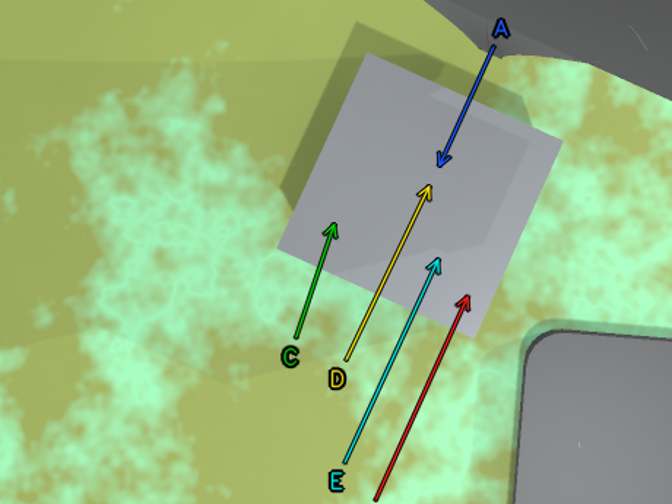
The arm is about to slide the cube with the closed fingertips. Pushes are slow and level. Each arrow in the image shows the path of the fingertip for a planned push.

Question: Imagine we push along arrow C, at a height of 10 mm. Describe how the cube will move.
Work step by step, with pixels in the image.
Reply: The push goes from [296, 337] to [334, 224].
In the image, it goes mostly up.
The center of mass is at [424, 198].
The push's line passes left of the center of mass.
Pushing up, left of the center of mass, turns it clockwise.
Answer: It slides, and turns clockwise by about 15° (seen from above).
